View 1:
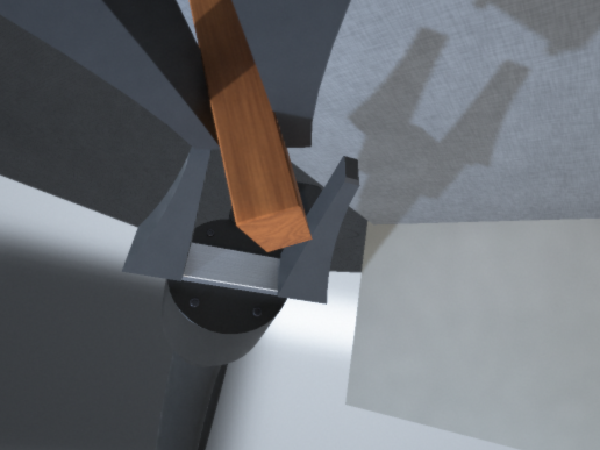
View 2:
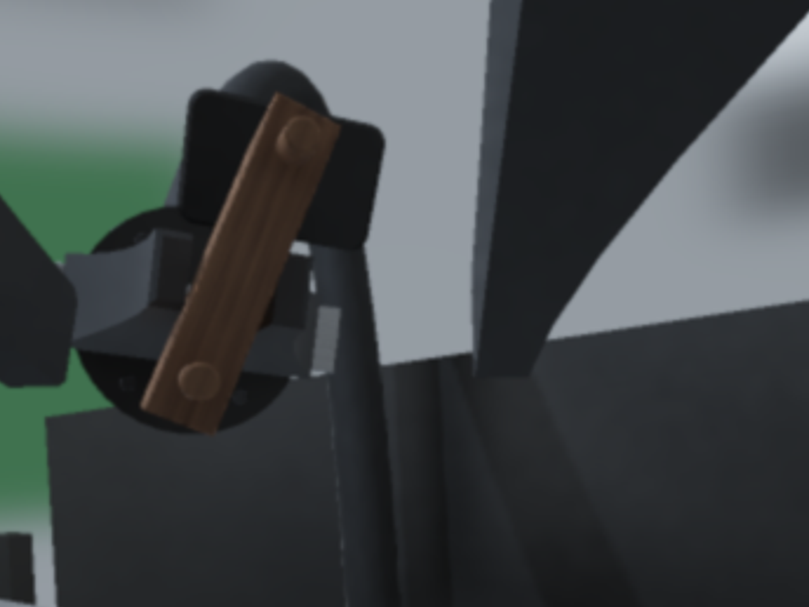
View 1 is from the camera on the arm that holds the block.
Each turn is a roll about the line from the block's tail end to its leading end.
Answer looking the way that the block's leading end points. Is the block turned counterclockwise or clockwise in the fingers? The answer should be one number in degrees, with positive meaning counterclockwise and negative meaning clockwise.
16

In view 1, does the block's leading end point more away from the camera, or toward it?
away

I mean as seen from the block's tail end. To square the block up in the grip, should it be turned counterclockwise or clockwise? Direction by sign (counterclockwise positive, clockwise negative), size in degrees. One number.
-16
